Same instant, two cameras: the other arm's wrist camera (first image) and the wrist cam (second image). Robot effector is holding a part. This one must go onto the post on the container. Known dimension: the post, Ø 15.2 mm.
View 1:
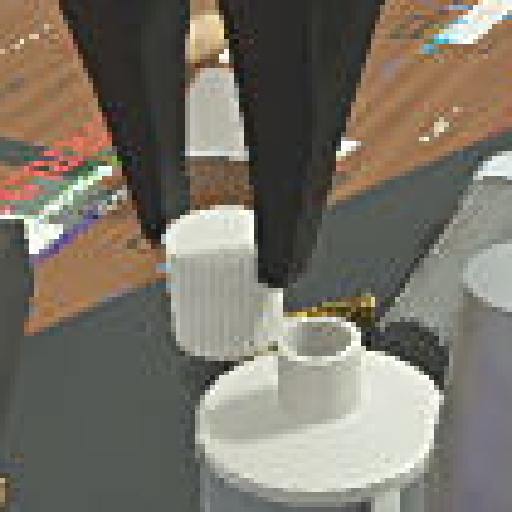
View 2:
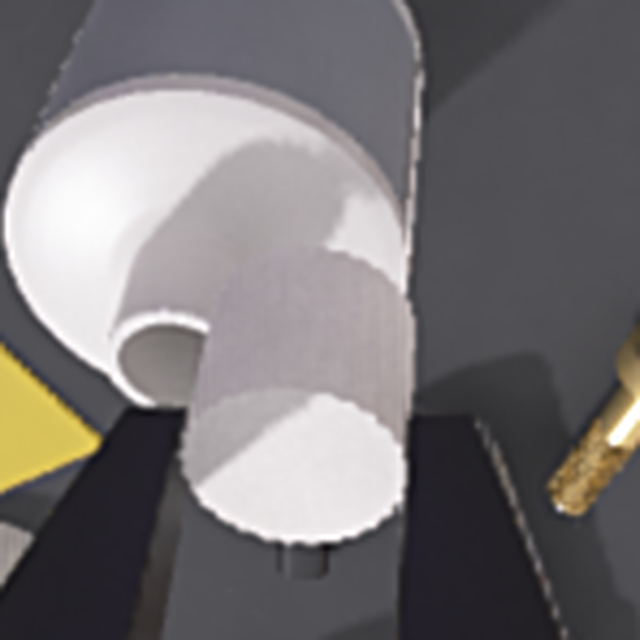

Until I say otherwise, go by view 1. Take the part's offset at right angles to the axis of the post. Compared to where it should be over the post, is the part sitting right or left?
left
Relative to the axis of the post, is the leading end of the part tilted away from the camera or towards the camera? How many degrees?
Away, 1°
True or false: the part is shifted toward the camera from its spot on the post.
False
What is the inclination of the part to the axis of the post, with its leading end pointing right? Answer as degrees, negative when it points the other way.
2
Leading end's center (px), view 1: (229, 328)
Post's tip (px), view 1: (318, 338)
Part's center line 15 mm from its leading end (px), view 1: (222, 256)
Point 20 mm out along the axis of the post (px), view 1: (314, 239)
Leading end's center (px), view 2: (313, 325)
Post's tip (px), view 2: (177, 367)
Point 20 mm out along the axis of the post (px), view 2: (142, 519)
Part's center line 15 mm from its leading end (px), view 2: (298, 434)
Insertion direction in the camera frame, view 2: [0.01, -0.52, 0.85]
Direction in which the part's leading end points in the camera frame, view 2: [0.01, -0.49, 0.87]
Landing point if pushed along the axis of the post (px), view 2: (313, 321)
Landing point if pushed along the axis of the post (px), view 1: (229, 330)
